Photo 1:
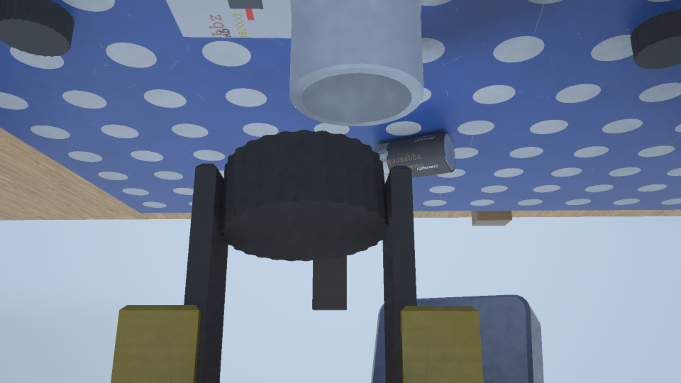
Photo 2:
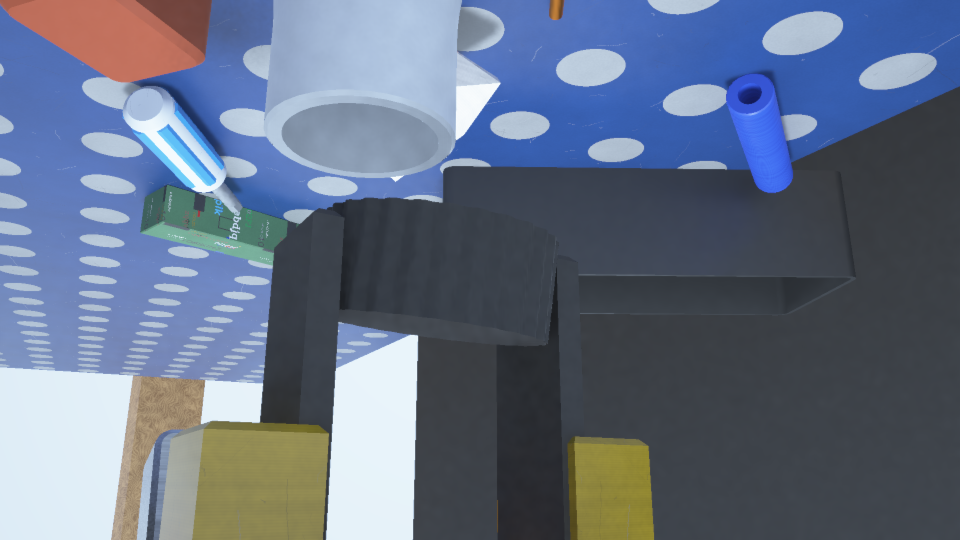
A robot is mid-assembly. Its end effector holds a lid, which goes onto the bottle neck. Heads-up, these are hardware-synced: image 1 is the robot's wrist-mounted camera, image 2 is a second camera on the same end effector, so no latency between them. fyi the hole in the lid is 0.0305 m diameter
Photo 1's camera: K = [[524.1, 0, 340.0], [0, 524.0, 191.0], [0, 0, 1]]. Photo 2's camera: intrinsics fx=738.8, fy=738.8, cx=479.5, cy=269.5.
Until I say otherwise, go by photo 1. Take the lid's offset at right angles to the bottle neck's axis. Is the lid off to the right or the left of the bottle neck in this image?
The left
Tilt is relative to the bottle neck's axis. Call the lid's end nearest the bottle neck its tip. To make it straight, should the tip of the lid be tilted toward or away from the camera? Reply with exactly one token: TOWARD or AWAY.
TOWARD
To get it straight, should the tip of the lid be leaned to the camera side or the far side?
Lean it 9° to the camera side.
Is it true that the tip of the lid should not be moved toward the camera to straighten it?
No
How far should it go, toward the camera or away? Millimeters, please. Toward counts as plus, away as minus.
+6.3 mm
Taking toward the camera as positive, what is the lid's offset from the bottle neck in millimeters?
-6.3 mm
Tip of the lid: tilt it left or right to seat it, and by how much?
Right by 3°
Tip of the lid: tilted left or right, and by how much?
Left by 3°
